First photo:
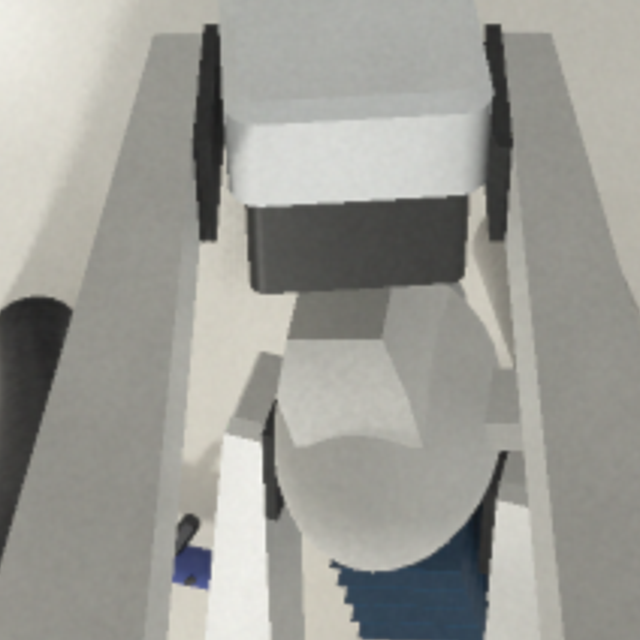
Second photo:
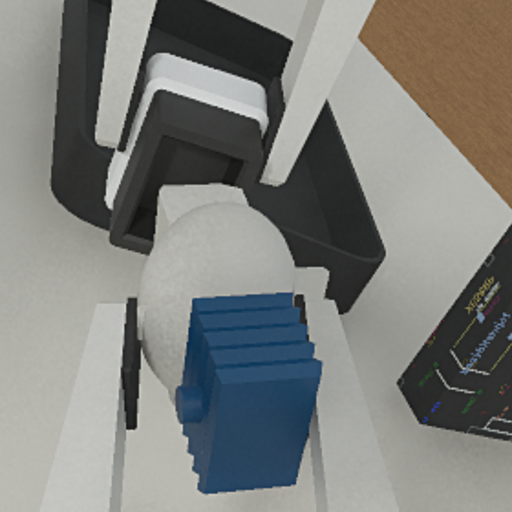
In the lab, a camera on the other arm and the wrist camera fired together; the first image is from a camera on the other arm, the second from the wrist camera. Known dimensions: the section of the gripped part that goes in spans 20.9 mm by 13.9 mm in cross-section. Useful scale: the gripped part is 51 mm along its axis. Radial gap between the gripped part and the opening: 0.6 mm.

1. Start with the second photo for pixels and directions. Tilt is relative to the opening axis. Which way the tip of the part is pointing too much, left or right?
It points too much to the left.

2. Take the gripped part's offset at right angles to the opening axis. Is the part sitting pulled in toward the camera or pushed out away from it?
Pulled in toward the camera, 3.0 mm.

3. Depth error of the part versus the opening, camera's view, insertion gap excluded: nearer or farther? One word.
nearer

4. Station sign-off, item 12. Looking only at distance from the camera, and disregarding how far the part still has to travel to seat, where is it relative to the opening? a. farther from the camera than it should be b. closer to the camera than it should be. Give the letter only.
b

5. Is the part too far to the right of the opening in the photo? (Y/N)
Y

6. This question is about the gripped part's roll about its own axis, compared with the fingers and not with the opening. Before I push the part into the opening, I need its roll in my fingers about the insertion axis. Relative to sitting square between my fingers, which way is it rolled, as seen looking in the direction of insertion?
Clockwise

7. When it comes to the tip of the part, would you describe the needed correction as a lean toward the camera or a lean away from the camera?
Away

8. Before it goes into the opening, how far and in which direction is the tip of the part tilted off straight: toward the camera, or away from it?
3° toward the camera

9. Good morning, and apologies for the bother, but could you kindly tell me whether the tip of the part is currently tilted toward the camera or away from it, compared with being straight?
Toward

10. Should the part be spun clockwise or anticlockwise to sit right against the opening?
clockwise
